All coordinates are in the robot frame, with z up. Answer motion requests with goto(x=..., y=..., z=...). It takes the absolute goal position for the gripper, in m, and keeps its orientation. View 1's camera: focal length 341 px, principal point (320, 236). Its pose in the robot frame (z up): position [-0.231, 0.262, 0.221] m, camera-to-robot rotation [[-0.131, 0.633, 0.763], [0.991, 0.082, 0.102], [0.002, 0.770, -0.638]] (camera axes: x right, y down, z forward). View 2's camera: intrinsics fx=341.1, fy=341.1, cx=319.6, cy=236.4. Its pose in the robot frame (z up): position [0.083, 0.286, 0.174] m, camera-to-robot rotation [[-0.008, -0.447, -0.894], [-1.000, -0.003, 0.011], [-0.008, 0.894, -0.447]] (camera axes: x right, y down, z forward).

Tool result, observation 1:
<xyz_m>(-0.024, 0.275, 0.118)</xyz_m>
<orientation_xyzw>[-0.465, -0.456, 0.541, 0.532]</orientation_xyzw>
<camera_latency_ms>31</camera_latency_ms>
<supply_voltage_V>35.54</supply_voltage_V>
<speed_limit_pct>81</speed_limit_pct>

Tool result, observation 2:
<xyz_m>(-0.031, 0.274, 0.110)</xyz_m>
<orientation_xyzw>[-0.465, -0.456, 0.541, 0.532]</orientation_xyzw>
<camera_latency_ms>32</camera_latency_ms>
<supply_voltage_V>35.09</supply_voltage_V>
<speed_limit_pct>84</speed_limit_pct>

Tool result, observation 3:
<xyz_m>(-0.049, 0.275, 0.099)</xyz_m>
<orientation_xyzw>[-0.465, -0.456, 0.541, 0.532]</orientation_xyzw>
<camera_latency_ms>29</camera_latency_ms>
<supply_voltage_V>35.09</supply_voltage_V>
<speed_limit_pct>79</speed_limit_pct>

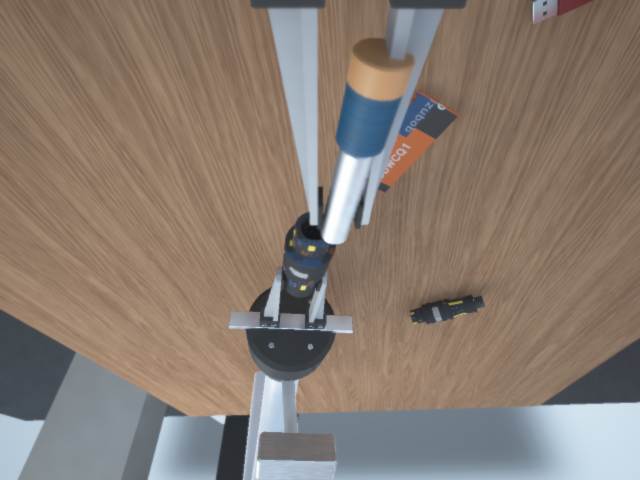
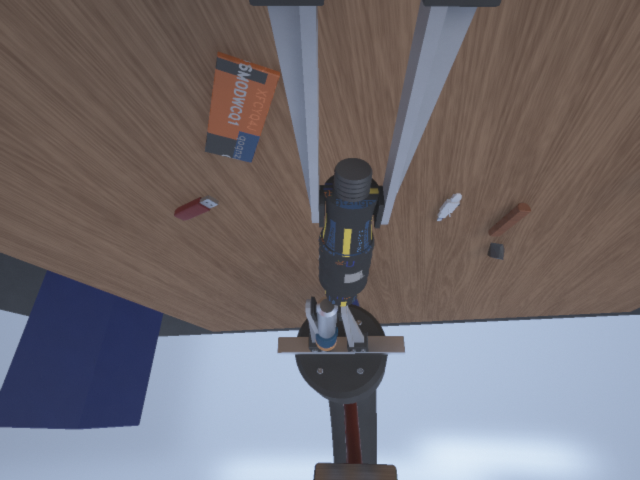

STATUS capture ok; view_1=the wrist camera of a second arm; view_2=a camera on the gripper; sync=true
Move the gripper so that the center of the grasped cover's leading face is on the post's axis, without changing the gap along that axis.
goto(x=-0.049, y=0.283, z=0.106)

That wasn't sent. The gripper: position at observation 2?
(-0.031, 0.274, 0.110)

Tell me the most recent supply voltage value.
35.09 V
